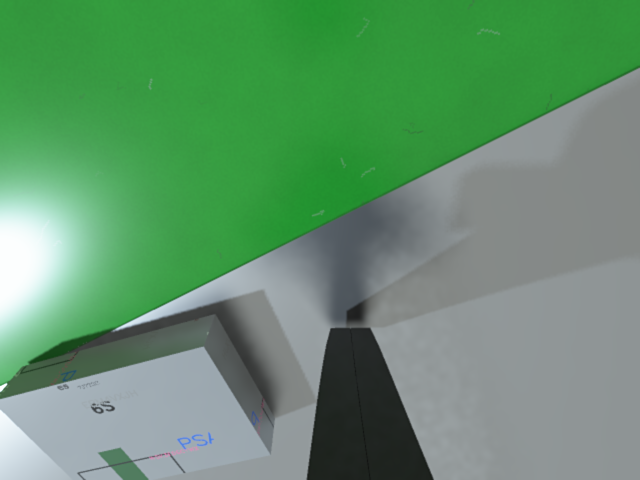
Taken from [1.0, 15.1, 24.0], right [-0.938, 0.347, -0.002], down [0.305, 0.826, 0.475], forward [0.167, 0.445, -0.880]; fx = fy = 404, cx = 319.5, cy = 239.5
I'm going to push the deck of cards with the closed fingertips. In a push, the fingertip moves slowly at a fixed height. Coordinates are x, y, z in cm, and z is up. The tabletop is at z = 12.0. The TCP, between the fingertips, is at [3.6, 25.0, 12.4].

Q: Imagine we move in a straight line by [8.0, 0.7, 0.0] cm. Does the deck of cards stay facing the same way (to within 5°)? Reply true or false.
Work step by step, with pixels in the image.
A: The push goes from [349, 334] to [169, 397].
In the image, it goes mostly left.
The center of mass is at [146, 410]. Projected to the push's height, it's at [150, 401].
The push's line passes through the center of mass.
Pushing left, through the center of mass, slides it with almost no turn.
Answer: true

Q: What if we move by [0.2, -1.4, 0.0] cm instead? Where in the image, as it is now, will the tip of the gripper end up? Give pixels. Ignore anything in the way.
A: [331, 306]

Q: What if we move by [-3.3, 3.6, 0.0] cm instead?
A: [456, 377]
